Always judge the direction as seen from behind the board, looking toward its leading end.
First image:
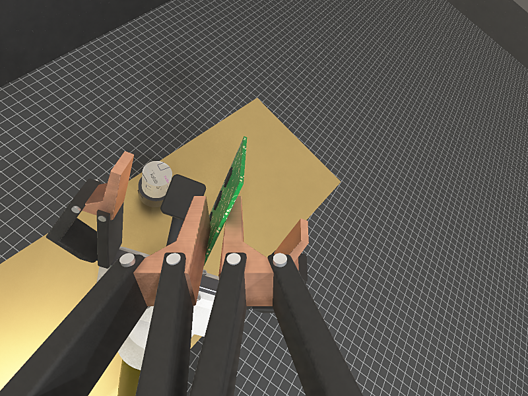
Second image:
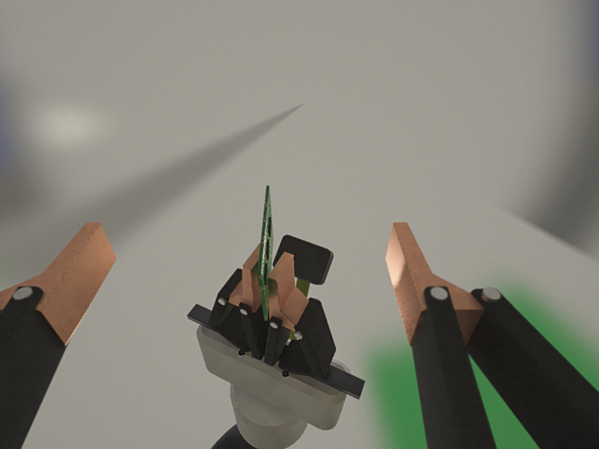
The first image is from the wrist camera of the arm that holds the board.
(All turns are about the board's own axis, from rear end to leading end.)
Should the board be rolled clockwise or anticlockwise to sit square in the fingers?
anticlockwise

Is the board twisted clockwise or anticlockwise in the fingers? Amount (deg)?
clockwise, 24°
